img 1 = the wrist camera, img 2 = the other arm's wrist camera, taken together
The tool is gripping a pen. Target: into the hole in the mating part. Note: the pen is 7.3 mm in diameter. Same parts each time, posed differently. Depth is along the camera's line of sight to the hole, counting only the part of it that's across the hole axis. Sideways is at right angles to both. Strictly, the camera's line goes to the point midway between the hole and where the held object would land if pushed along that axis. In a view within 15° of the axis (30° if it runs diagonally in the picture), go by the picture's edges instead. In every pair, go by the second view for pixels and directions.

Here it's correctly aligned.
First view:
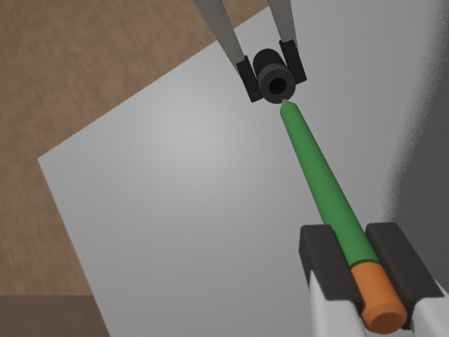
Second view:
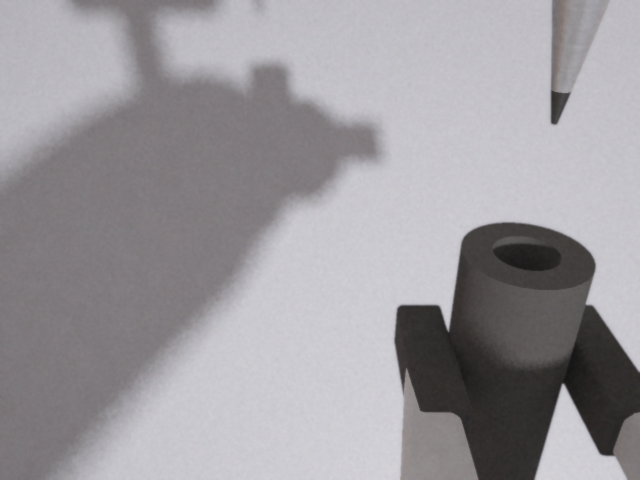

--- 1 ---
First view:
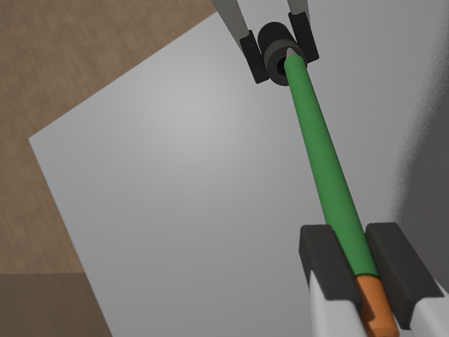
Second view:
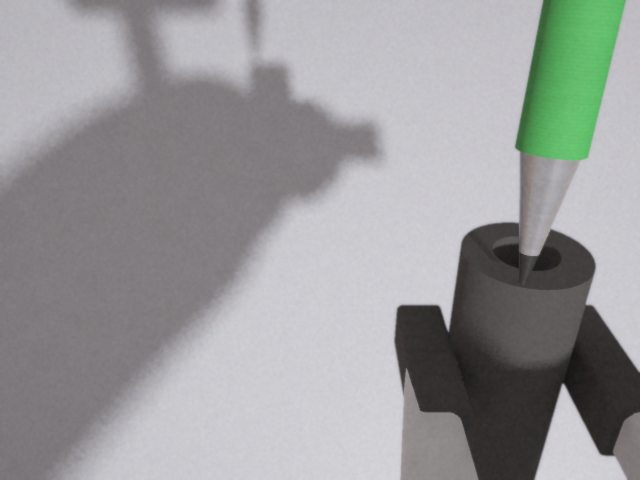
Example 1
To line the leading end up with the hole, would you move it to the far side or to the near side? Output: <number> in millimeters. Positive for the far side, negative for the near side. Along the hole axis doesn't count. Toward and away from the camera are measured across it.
8.5
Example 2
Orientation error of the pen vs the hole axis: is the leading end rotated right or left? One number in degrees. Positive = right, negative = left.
0
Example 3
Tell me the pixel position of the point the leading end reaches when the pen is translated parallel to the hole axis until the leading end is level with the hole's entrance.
[521, 288]

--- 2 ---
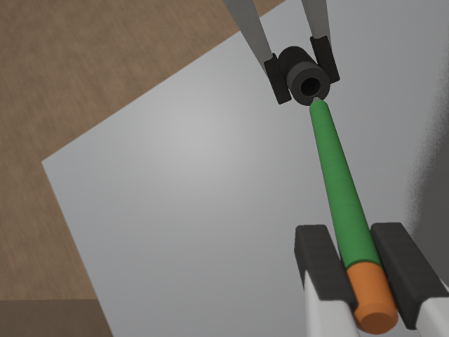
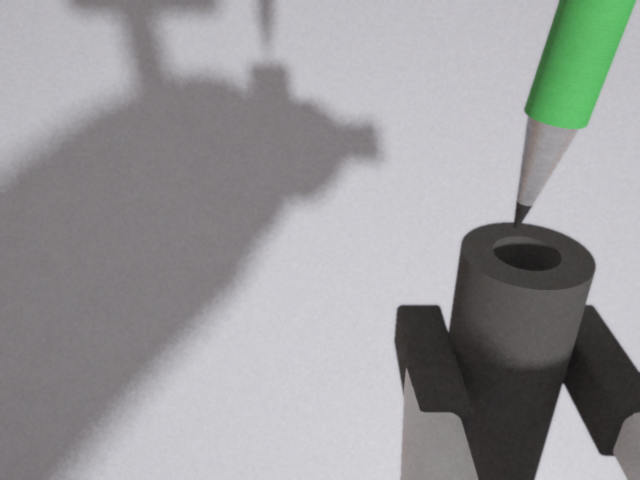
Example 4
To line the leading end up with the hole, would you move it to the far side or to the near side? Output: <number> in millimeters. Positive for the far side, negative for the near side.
-3.4
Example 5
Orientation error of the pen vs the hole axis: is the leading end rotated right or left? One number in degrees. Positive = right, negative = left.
-7
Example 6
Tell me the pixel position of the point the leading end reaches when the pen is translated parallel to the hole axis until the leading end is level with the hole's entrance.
[513, 237]
